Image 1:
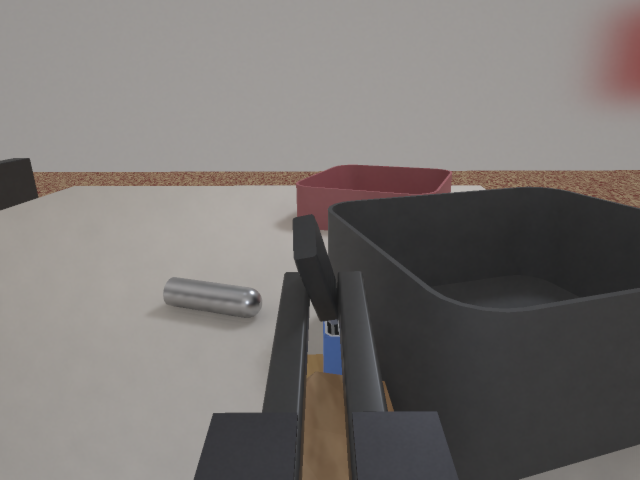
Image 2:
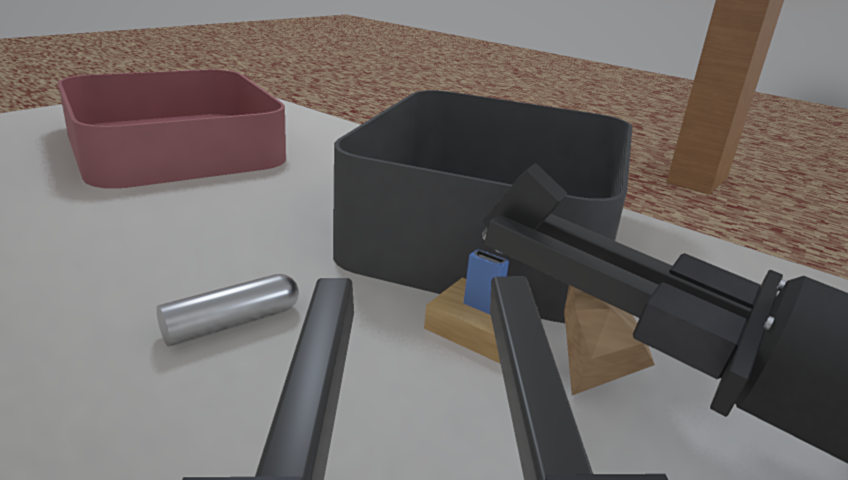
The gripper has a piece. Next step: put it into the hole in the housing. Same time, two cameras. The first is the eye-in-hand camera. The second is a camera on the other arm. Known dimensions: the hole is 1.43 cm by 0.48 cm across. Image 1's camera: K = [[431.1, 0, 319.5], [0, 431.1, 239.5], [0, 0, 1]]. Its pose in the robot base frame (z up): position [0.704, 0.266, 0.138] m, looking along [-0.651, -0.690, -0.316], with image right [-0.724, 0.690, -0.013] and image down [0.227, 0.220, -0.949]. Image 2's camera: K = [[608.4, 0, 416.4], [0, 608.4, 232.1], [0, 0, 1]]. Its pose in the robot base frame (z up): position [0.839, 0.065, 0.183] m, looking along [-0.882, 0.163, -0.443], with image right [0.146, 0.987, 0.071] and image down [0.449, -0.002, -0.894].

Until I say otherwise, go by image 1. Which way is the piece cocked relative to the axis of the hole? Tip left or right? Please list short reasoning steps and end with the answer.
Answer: Tip at [332, 310]
50 mm back along its center line: [304, 236]
If it were straight, that would be at [331, 195]
The difference has a component of 25.6 px left
At about 2.74 px/mm, that's 25.6 / 2.74 = 9.3 mm
Its upper end leans asin(9.3 / 50) = 11° that way, so its tip points right
Answer: Right

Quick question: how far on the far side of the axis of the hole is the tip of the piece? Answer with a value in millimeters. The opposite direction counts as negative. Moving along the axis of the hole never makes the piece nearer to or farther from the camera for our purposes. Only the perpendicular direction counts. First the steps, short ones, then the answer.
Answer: Image 1: tip at [332, 310], hole at [332, 326]
Image 2: tip at [492, 243], hole at [489, 257]
Let g be the gap along the axis, d the offset away from image 1's camera, and s the offset to the right in image 1
s ≈ -0.3 mm
In image 1 it looks 6.8 mm out along the axis: 0.87 g + 0.5 d = 6.8
In image 2 it looks 0.6 mm across the axis (right is positive): -0.89 d + 0.45 s = 0.6
Solving: g = 8.3 mm, d = -0.8 mm
Answer: -0.8

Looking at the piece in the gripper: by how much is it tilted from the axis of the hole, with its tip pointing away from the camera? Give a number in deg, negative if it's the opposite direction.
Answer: 32
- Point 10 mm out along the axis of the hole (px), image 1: [332, 305]
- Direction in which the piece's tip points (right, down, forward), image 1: [0.21, 0.63, 0.75]
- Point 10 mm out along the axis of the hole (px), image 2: [491, 239]
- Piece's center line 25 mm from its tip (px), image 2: [517, 214]
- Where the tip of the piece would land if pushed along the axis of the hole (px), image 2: [490, 258]
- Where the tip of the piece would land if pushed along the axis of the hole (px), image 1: [332, 327]
